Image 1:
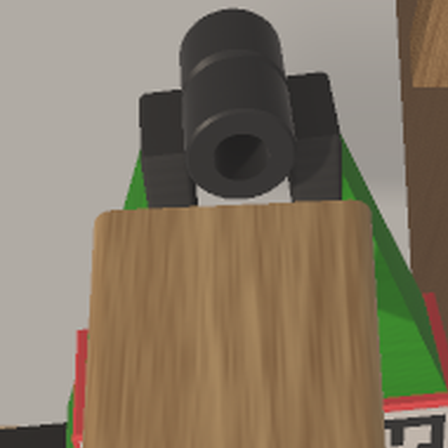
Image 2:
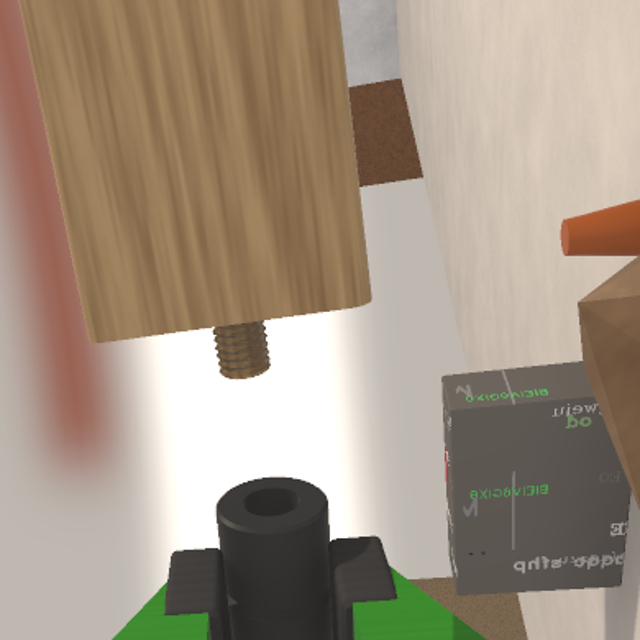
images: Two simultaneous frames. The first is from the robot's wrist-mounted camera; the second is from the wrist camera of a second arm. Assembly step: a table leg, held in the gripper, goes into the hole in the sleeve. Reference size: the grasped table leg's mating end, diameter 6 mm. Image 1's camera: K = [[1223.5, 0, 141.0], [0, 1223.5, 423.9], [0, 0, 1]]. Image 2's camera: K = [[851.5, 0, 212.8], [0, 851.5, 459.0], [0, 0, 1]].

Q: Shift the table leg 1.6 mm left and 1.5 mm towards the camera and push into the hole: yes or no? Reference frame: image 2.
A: No. That move goes the wrong way. Swing the table leg's back end 3° right, pivoting on its tip. Shift the table leg 1.6 mm right and 1.5 mm towards the camera. Then guide it straight in.
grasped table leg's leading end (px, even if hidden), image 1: (234, 239)
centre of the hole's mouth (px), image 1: (241, 157)
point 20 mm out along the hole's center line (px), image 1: (252, 268)
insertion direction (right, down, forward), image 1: [-0.01, -0.76, 0.65]
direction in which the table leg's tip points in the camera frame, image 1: [0.04, -0.78, 0.63]
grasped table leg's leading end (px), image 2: (245, 369)
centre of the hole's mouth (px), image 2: (271, 501)
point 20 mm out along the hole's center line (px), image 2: (257, 342)
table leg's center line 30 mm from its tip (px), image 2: (200, 84)
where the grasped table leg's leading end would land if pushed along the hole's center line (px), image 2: (257, 496)
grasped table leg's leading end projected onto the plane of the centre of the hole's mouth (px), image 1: (226, 149)
